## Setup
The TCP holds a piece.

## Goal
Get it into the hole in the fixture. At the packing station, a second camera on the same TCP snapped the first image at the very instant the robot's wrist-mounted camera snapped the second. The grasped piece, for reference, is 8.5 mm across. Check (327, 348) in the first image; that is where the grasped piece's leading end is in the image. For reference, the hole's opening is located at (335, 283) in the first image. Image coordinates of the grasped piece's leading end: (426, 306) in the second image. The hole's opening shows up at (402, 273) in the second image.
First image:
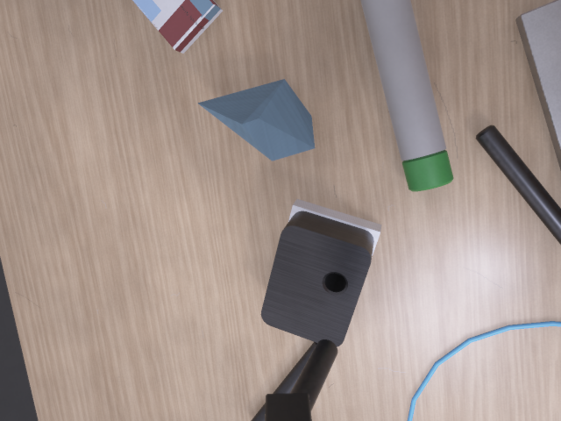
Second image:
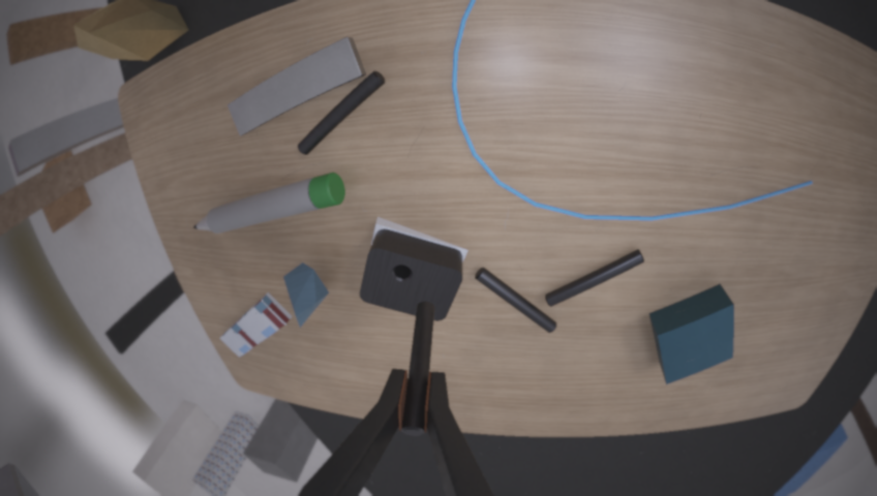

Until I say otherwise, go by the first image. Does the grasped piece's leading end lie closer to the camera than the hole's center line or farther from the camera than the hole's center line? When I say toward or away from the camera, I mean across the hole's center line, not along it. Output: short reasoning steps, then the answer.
The first image: tip at (327, 348), hole at (335, 283)
The second image: tip at (426, 306), hole at (402, 273)
Let g be the gap along the axis, d the offset away from the first image's camera, and s the offset to the right in the first image
s ≈ 4.0 mm
In the first image it looks 24.1 mm out along the axis: 0.47 g + 0.88 d - 0.02 s = 24.1
In the second image it looks 12.6 mm out along the axis: 0.61 g + 0.02 d - 0.79 s = 12.6
Solving: g = 25.4 mm, d = 13.9 mm
Final answer: farther
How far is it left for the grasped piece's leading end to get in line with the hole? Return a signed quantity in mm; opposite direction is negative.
+4.0
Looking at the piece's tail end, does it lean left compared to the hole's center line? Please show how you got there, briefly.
Tip at (327, 348)
20 mm back along its center line: (311, 381)
If it were straight, that would be at (318, 382)
The difference has a component of 7.8 px left
At about 2.99 px/mm, that's 7.8 / 2.99 = 2.6 mm
Its tail end leans asin(2.6 / 20) = 7° that way, so its tip points right
Final answer: yes
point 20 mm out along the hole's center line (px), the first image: (327, 307)
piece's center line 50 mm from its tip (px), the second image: (415, 405)
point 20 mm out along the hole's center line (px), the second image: (396, 298)
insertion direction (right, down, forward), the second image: [0.05, -0.54, 0.84]
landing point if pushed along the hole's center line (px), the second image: (429, 273)
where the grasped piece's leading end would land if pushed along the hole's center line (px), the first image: (336, 313)
